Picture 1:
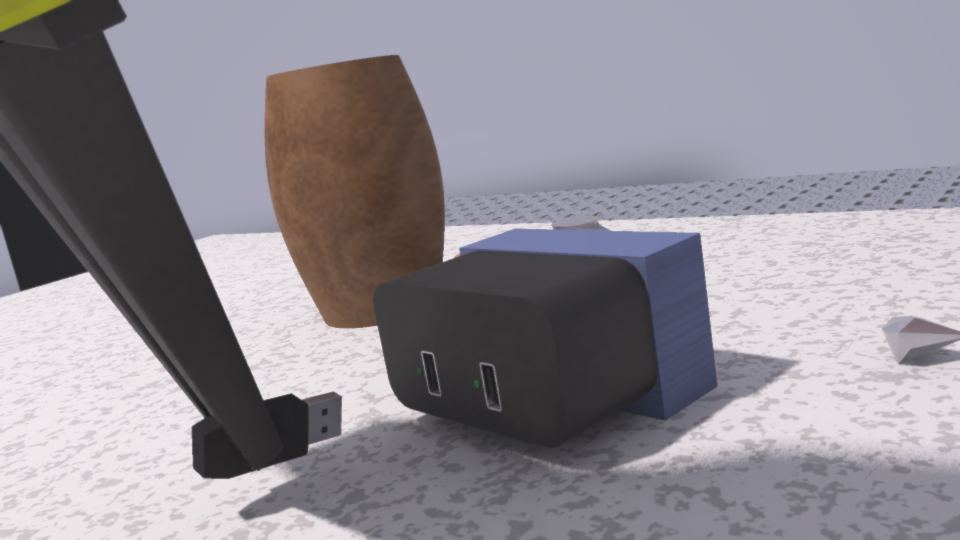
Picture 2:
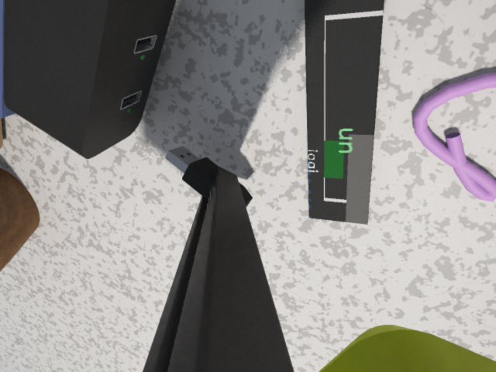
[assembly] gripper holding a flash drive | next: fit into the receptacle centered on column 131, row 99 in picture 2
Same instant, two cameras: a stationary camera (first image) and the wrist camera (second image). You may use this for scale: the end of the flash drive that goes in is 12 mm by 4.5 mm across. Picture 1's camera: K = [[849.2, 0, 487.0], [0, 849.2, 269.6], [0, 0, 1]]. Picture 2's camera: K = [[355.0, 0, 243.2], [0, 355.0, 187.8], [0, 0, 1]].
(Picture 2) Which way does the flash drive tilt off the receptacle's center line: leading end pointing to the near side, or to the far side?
Far side
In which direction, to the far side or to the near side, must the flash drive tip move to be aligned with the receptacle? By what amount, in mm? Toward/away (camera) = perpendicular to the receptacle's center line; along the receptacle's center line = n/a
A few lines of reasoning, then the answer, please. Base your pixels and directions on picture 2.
Picture 2: leading end at (174, 151), receptacle at (131, 99)
Picture 1: leading end at (337, 413), receptacle at (431, 373)
Let g be the gap along the axis, d the offset away from picture 2's camera, and s the offset downward in picture 2
s ≈ 9.1 mm
In picture 2 it looks 26.7 mm out along the axis: 0.91 g + 0.42 d - 0.01 s = 26.7
In picture 1 it looks -0.8 mm across the axis (down is positive): 0.52 d - 0.85 s = -0.8
Solving: g = 23.3 mm, d = 13.3 mm
Final answer: 13.3 mm to the near side
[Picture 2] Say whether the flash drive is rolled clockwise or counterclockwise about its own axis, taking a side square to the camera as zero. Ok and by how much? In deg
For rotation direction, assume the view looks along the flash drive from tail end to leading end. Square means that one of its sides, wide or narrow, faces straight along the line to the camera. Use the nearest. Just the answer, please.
29 degrees counterclockwise
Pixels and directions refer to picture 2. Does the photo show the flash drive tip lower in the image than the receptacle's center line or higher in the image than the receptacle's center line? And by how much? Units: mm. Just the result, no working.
9.1 mm lower
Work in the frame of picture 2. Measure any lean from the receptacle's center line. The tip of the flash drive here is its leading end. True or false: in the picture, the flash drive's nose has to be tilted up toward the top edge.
False
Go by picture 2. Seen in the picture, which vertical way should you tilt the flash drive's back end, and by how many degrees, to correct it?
Up, 5°
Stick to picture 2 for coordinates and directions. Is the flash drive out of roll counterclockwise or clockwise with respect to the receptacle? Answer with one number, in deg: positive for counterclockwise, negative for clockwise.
-10
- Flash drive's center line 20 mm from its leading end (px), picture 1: (273, 431)
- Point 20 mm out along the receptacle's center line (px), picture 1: (375, 399)
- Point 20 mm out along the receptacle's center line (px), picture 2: (171, 125)
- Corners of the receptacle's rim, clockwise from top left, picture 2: (123, 99), (141, 91), (138, 100), (120, 109)
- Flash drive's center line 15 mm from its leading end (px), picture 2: (199, 171)
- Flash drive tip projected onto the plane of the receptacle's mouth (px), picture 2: (131, 124)
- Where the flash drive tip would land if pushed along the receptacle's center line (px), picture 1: (402, 383)
